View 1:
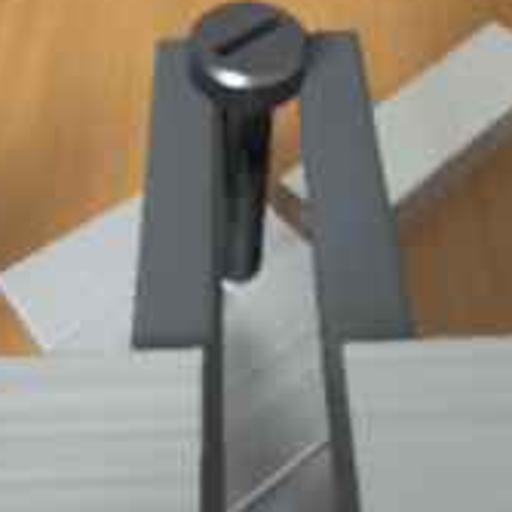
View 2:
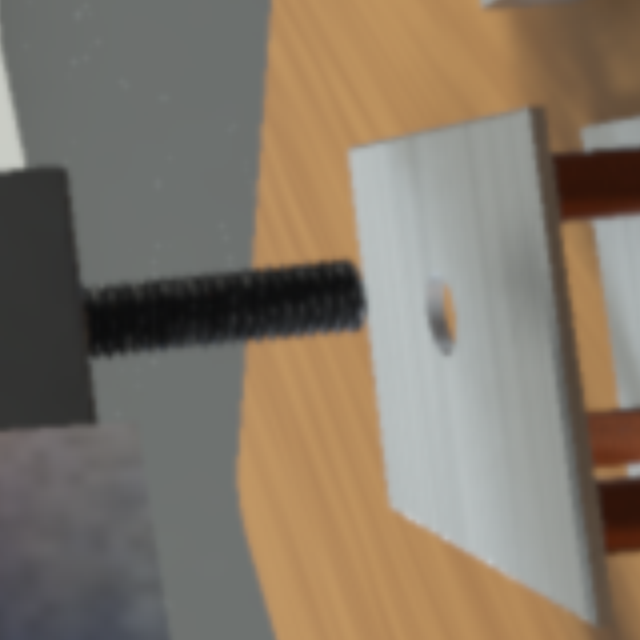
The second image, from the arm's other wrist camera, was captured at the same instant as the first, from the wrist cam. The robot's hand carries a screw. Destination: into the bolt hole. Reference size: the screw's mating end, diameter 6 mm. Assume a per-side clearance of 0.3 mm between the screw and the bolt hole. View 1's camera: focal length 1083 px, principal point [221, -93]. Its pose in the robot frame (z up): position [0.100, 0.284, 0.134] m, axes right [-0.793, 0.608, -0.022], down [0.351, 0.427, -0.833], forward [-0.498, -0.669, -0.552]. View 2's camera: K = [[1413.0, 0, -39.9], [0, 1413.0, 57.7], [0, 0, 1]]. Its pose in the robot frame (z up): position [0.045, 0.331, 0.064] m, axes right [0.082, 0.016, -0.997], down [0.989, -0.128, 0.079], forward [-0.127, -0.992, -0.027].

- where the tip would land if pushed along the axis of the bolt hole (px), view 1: [237, 302]
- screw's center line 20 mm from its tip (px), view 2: [104, 320]
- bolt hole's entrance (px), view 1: [214, 303]
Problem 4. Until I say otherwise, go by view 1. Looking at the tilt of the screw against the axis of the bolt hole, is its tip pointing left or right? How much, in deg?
left, 2°
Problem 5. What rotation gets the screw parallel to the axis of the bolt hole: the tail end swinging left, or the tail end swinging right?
left
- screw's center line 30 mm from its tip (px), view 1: [246, 85]
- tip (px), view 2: [353, 294]
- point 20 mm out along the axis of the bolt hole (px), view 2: [191, 334]
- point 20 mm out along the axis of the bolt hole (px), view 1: [210, 187]
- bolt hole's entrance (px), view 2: [440, 313]
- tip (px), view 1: [236, 263]
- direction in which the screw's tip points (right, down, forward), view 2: [0.99, -0.08, 0.12]
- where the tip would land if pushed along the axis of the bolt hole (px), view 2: [444, 287]
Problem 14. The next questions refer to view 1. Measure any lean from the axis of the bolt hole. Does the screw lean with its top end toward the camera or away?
toward
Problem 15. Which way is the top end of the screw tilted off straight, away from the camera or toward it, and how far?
Toward the camera, 5 degrees
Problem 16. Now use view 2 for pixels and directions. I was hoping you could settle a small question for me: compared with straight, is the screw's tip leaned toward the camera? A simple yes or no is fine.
No
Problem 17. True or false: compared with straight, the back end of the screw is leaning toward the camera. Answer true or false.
true
